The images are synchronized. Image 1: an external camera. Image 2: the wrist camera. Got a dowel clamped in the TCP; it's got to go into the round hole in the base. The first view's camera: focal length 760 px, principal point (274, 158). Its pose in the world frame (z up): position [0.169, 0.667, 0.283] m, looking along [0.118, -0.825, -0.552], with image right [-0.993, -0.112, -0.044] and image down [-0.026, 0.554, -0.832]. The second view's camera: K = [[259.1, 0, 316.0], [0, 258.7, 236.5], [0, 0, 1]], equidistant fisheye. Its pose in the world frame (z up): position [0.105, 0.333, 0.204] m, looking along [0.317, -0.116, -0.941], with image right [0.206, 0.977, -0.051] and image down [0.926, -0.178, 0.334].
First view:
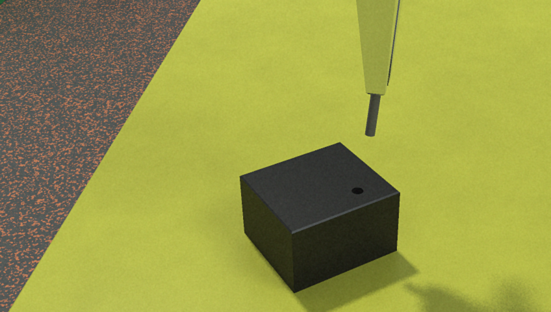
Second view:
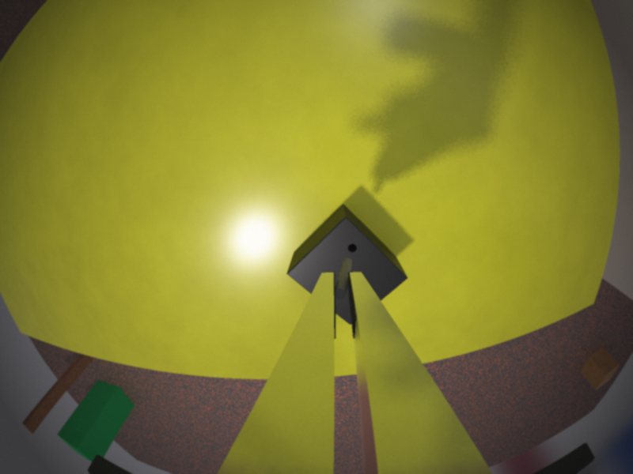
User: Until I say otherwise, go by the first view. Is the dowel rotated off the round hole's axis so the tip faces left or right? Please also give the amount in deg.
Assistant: left, 6 degrees

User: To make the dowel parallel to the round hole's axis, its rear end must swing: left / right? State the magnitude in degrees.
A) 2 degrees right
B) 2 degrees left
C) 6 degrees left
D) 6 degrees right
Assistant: C

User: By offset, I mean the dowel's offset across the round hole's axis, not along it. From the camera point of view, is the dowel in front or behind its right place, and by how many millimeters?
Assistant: Behind, 4.3 mm

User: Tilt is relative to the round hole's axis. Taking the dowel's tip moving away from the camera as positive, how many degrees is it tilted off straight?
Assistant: -7°

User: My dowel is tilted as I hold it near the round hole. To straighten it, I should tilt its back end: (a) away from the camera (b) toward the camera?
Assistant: b

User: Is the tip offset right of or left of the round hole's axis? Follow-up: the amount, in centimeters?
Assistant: right, 0.57 cm

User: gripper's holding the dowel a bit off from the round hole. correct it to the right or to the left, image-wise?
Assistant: to the left
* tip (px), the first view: (369, 134)
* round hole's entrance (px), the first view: (357, 190)
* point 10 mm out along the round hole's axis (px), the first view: (357, 175)
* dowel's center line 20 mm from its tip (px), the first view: (375, 98)
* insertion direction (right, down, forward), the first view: [0.04, 0.83, 0.55]
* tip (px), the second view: (347, 262)
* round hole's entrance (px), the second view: (352, 248)
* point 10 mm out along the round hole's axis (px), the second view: (353, 253)
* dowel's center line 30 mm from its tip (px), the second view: (341, 285)
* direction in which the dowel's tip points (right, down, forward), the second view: [0.20, -0.25, 0.95]
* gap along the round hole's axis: 3.29 cm
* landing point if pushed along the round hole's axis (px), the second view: (344, 241)
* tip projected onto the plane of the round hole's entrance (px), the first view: (368, 186)
